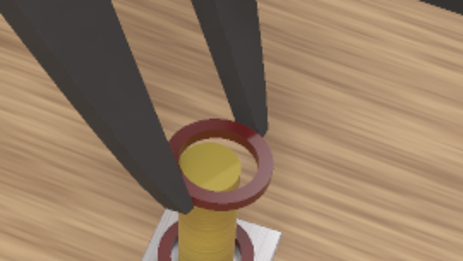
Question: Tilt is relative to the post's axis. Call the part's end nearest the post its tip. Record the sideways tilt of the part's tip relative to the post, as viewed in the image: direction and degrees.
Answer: Left, 2°

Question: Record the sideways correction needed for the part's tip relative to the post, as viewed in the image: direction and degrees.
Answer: Right, 2°

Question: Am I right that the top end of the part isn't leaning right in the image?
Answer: No

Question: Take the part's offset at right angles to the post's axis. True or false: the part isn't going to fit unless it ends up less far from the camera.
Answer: False

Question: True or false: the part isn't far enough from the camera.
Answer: True

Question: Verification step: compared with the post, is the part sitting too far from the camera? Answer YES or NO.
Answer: NO

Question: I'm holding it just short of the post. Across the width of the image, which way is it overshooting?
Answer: To the right.
